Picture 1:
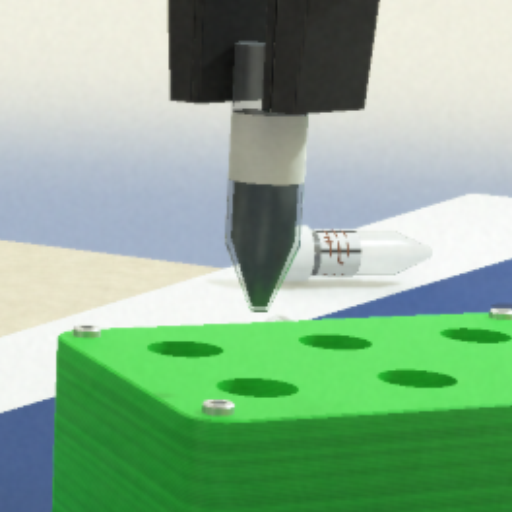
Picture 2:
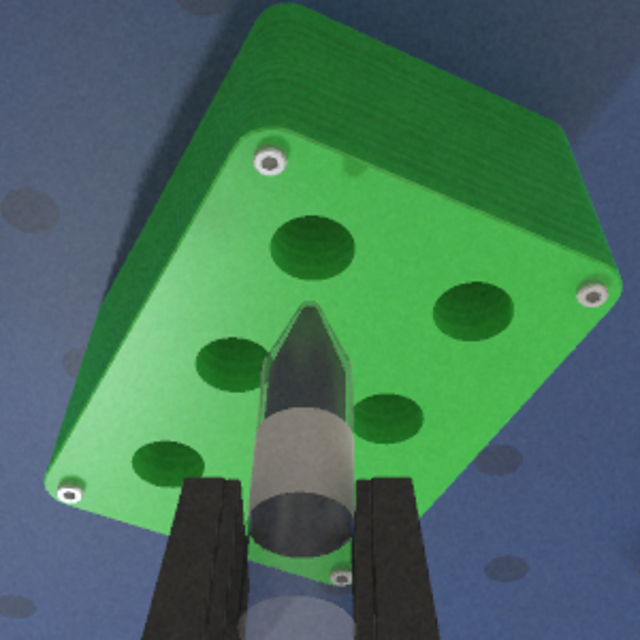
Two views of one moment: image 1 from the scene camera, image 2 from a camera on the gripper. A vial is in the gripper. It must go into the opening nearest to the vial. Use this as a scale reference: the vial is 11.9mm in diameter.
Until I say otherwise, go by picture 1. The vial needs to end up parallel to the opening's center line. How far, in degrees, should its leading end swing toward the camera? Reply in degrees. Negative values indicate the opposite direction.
0
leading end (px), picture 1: (258, 310)
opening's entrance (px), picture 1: (257, 387)
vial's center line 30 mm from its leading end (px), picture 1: (269, 120)
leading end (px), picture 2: (309, 307)
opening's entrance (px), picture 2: (312, 248)
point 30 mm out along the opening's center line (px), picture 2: (305, 419)
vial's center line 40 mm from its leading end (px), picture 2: (297, 613)
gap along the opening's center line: 12.6 mm
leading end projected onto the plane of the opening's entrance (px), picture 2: (312, 245)
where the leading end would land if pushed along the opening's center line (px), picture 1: (254, 388)
